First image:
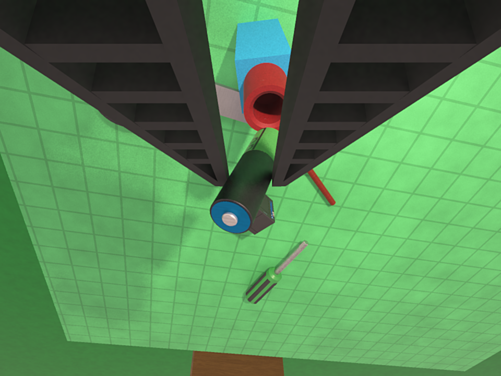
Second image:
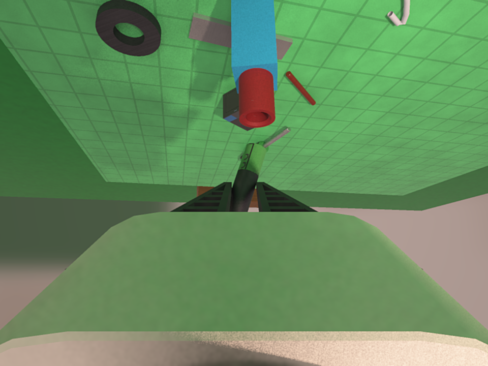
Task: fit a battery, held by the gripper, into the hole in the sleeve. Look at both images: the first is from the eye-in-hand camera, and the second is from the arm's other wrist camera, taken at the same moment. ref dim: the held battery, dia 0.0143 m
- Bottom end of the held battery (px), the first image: (269, 142)
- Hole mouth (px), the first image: (269, 110)
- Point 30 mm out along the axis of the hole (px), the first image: (274, 143)
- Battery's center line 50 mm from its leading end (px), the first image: (230, 217)
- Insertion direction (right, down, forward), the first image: [-0.02, -0.64, 0.77]
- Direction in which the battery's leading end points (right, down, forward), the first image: [0.29, -0.59, 0.76]
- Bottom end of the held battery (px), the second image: (256, 148)
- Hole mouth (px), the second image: (257, 119)
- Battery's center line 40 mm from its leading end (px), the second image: (238, 202)
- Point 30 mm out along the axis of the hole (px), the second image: (258, 160)
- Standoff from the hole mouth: 18.6 mm
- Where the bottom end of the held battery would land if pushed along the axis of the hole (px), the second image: (255, 123)
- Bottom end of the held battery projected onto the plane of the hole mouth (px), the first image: (267, 122)
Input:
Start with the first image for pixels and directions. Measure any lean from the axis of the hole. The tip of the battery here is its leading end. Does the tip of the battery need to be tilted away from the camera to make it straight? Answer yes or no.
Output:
no
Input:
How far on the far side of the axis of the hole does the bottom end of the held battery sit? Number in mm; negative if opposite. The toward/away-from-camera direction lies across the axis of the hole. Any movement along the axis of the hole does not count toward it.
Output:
5.8
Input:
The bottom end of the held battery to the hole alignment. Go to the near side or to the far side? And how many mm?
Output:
Near side, 5.8 mm
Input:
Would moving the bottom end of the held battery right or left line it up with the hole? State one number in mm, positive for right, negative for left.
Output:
1.8
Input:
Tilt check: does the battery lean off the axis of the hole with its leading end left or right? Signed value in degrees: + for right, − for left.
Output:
17.4
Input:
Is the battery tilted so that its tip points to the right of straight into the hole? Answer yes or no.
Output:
yes
